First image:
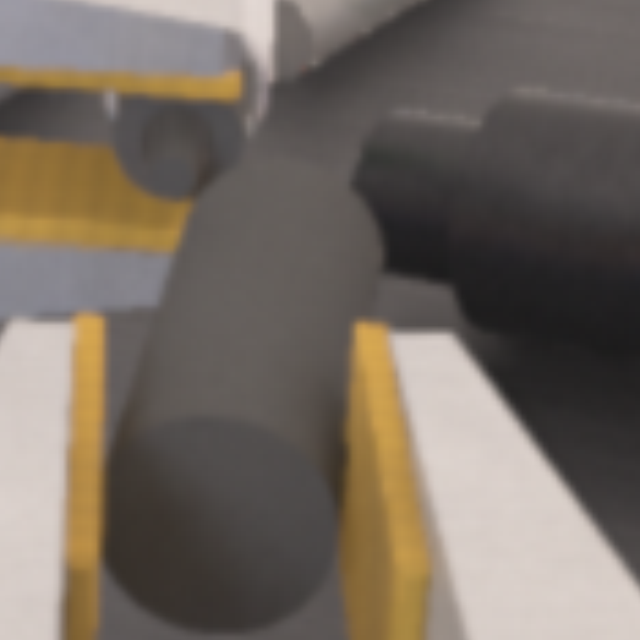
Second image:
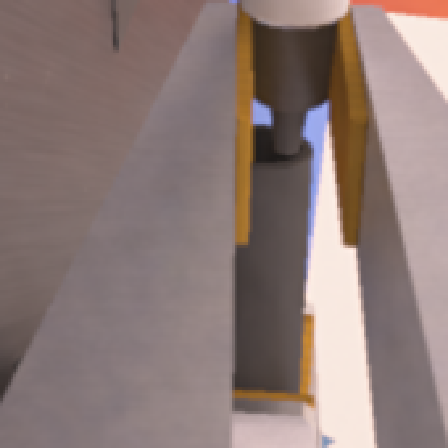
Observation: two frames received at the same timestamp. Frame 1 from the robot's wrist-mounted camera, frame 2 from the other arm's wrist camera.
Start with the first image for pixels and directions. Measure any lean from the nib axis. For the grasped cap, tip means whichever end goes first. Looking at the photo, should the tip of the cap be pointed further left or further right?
It should be pointed further left.
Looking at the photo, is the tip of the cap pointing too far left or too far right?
It's pointing too far right.
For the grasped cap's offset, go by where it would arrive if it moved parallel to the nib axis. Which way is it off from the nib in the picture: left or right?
Right
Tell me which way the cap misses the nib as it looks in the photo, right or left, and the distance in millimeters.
Right, 9 millimeters
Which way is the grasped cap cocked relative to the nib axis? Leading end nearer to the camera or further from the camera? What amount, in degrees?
0°
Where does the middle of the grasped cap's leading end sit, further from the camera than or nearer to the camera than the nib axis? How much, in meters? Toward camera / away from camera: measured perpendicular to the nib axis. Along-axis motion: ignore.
Further, 0.003 m
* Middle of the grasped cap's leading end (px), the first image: (280, 252)
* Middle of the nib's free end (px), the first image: (172, 178)
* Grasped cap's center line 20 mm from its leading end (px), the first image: (254, 363)
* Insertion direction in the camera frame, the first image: [0.07, -0.44, 0.90]
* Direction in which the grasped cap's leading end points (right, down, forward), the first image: [0.15, -0.43, 0.89]
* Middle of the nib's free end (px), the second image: (287, 148)
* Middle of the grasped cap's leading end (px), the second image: (259, 144)
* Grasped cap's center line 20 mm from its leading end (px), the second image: (254, 269)
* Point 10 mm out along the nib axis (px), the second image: (284, 212)
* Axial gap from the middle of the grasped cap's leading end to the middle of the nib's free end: 0.004 m
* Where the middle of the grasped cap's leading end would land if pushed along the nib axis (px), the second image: (260, 117)
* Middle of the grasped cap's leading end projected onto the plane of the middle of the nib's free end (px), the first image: (281, 230)
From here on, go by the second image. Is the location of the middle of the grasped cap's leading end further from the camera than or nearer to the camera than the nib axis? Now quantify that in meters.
Further, 0.009 m
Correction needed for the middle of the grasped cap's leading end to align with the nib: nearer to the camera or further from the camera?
Nearer
